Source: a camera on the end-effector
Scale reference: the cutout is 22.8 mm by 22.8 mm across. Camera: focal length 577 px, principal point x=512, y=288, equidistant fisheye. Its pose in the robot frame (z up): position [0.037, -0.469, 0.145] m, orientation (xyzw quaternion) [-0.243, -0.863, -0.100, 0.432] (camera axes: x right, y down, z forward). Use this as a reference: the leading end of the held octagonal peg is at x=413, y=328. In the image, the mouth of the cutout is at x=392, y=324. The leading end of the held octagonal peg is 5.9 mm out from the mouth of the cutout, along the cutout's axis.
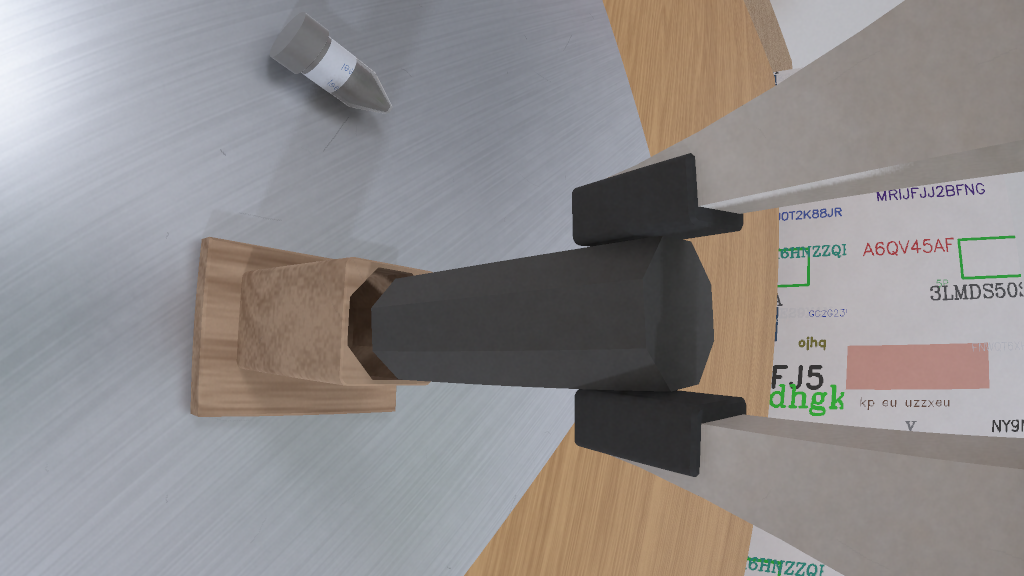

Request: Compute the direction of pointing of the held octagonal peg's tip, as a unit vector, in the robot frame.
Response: [-0.07, 0.10, -0.99]
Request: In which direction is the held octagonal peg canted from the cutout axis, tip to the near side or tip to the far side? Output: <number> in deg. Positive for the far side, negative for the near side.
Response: 7
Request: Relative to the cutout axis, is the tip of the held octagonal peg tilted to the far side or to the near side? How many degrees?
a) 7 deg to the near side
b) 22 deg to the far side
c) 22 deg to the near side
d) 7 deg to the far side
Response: d
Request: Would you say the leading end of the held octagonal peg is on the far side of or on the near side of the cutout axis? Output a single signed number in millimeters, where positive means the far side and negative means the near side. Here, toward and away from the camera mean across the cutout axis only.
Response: 0.5
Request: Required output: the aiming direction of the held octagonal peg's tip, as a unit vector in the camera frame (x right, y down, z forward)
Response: [-0.72, 0.08, 0.69]
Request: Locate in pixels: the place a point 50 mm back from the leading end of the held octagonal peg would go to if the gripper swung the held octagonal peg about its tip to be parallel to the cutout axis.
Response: x=647, y=330
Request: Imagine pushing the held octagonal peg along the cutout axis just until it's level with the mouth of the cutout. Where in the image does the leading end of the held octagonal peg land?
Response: x=394, y=328
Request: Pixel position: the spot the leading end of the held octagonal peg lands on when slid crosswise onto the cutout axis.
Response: x=411, y=325
